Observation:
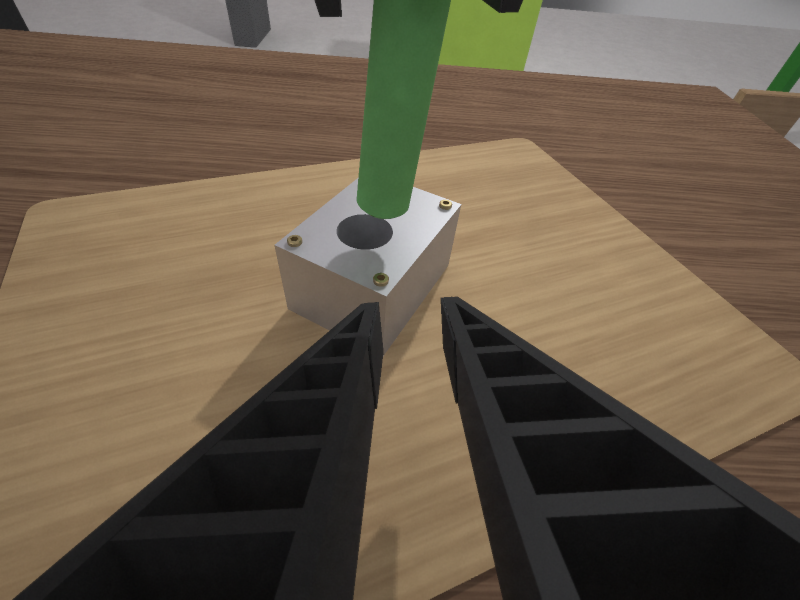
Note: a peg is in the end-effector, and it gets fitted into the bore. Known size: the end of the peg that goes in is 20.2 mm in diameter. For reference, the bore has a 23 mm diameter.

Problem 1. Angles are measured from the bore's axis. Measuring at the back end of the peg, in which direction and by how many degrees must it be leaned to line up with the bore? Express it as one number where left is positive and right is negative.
+5°

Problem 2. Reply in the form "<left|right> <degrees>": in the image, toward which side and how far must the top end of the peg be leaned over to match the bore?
left 5

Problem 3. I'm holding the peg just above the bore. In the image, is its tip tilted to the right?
No

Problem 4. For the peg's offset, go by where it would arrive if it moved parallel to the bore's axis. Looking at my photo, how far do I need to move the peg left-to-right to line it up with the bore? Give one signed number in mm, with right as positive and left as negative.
-6.7 mm
